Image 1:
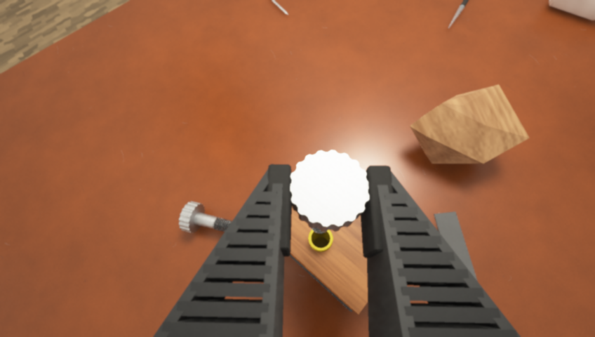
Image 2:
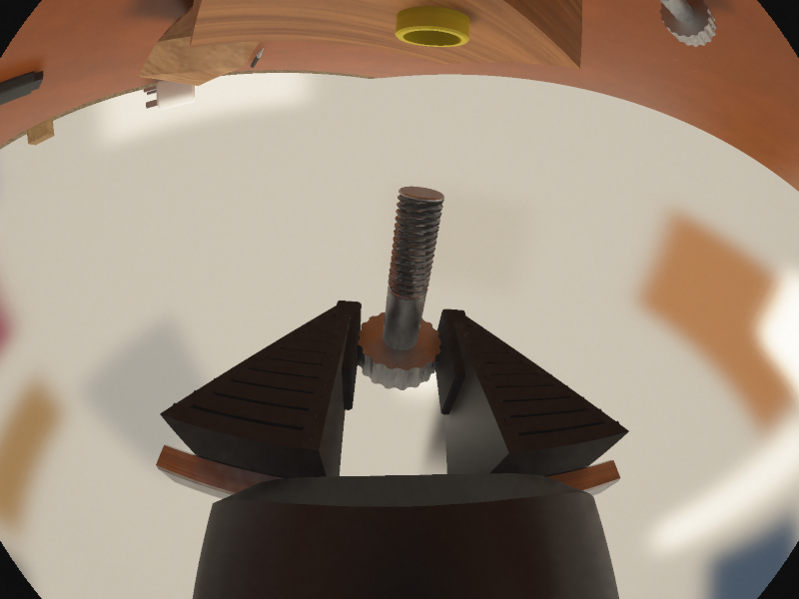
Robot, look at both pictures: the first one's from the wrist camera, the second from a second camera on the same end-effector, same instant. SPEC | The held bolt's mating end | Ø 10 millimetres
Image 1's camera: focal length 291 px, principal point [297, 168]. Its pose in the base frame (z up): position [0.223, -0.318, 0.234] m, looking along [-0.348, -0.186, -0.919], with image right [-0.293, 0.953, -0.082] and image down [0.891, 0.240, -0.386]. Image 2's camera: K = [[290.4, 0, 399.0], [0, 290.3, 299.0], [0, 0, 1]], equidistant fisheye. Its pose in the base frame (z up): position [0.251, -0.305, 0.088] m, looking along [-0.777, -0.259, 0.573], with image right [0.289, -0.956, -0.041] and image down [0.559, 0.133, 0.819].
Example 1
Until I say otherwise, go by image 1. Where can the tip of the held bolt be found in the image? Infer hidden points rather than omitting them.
[319, 222]

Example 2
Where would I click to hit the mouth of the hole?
[320, 238]

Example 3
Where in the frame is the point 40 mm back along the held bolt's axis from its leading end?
[327, 195]

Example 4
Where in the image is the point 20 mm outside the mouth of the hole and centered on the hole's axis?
[320, 231]

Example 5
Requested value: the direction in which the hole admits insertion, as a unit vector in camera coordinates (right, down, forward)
[0.08, 0.39, 0.92]

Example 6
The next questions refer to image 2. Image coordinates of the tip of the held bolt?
[421, 191]

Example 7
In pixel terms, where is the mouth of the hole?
[432, 38]

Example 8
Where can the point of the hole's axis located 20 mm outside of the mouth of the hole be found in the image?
[426, 135]

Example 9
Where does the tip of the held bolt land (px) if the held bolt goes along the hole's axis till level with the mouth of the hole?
[431, 40]

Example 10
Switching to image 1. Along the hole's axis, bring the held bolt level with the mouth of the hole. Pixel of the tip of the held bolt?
[320, 235]

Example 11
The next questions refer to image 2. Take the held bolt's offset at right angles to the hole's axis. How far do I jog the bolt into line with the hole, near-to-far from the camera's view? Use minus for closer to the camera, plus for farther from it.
-1.6 mm

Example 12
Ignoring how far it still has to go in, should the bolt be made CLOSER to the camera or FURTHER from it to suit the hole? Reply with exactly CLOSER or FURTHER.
CLOSER

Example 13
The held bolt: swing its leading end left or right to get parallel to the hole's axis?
Left

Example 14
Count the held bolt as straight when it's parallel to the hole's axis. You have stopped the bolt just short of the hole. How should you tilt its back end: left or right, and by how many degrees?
Right, 4.0°

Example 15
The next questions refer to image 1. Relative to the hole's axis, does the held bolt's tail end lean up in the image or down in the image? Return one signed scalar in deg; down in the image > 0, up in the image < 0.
-0.4
